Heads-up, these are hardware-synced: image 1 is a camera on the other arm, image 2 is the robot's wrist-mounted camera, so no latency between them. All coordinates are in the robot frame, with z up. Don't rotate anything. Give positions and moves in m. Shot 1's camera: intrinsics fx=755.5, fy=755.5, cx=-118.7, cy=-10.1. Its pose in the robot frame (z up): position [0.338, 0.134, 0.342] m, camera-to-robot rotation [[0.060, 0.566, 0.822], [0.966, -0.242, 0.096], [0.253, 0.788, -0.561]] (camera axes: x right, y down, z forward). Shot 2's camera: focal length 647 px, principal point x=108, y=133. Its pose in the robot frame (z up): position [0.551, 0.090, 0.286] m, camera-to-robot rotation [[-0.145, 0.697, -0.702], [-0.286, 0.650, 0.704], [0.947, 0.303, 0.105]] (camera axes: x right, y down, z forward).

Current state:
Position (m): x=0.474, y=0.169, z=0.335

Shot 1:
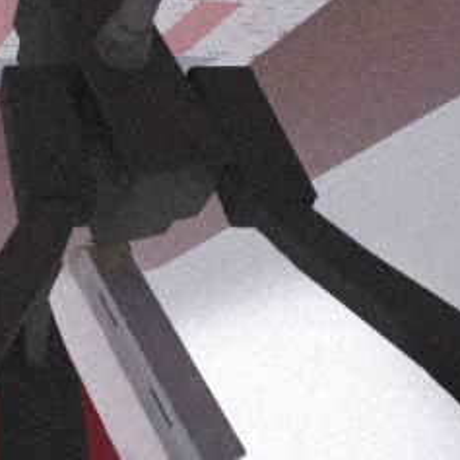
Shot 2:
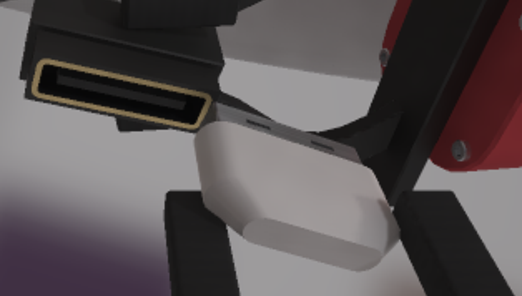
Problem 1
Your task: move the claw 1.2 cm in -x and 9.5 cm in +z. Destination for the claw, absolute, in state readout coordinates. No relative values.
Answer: x=0.462, y=0.169, z=0.430
